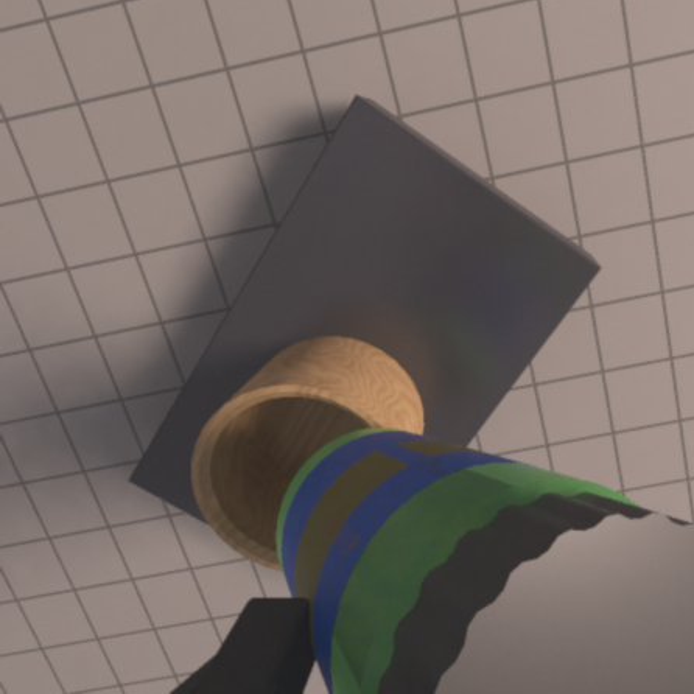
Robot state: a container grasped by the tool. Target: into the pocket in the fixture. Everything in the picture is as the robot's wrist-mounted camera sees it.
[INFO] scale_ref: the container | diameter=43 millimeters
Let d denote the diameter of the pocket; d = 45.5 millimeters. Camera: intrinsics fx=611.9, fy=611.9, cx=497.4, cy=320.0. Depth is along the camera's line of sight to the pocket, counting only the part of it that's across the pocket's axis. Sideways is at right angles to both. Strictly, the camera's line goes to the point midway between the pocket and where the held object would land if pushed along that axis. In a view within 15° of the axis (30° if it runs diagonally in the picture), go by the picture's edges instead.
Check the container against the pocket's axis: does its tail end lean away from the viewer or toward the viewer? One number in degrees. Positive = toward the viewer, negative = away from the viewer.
30
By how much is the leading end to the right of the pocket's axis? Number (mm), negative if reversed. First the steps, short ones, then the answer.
Leading end at x=374, y=521, pocket at x=298, y=484
Gap along the axis ≈ 12.2 mm
Pushed straight in, it lands at x=384, y=492
Its miss has a component of 80.8 px to the right
Scale that way ≈ 4.06 px/mm
Offset = 80.8 / 4.06 = 19.9 mm
Answer: 19.9
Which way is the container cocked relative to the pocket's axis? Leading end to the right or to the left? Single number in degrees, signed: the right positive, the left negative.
-14
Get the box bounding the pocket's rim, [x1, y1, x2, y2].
[206, 399, 390, 562]
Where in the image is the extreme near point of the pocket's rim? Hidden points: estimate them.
x=331, y=408
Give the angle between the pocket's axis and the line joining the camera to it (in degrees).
35 degrees
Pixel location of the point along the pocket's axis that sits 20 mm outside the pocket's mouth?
x=269, y=534
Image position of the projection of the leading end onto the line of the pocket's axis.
x=282, y=513
